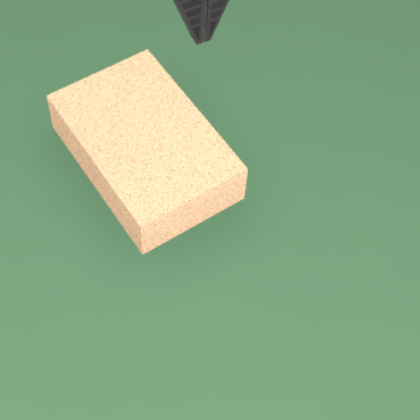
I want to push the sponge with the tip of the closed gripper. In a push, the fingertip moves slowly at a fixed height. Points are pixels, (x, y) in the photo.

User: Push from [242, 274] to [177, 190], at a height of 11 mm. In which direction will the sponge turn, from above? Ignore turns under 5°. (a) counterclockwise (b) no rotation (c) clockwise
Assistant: b

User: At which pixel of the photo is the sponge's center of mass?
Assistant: [145, 146]
